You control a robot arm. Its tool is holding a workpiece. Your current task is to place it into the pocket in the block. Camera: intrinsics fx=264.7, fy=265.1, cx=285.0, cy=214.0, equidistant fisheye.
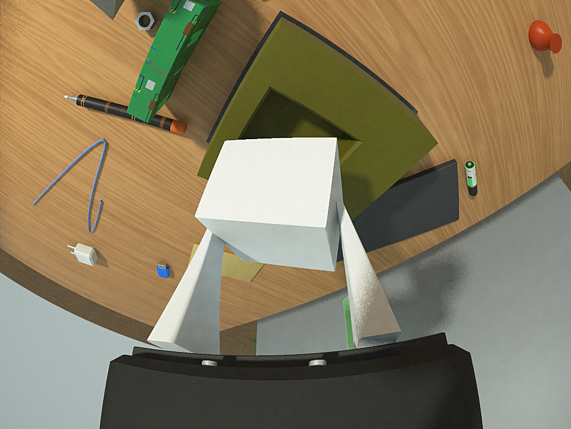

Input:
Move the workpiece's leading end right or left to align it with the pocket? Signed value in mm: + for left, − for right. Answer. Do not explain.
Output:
0.1
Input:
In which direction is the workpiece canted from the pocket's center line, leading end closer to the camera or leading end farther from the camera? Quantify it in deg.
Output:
closer, 15 deg
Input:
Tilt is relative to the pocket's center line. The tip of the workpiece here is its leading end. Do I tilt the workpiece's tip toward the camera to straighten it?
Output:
No.
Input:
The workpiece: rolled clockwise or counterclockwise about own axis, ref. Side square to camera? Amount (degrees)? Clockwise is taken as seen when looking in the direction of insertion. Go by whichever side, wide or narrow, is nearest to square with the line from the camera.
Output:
counterclockwise, 20 deg
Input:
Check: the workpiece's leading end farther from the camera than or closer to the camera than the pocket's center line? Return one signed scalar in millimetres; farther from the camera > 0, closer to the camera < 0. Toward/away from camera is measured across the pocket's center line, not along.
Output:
-0.2
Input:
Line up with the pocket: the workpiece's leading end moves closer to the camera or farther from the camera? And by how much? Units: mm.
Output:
farther, 0.2 mm
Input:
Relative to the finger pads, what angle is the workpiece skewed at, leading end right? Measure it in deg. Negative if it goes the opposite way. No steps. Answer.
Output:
14
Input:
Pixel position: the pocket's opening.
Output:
x=289, y=154
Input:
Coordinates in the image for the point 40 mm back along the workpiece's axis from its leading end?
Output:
x=274, y=241
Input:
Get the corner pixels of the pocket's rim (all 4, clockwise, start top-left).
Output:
x=271, y=90, x=358, y=142, x=302, y=202, x=224, y=167
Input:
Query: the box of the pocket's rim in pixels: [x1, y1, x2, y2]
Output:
[224, 90, 358, 202]
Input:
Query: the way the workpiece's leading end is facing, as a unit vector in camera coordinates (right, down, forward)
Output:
[0.19, -0.88, 0.44]
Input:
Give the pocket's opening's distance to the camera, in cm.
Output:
15.8 cm
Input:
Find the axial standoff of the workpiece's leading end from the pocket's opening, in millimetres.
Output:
18.2 mm
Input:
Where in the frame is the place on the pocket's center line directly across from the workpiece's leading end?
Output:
x=289, y=173
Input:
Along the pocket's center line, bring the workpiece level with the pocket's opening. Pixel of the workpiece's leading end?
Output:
x=289, y=154
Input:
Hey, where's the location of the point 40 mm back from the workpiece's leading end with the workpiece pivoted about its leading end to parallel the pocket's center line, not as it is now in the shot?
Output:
x=291, y=231
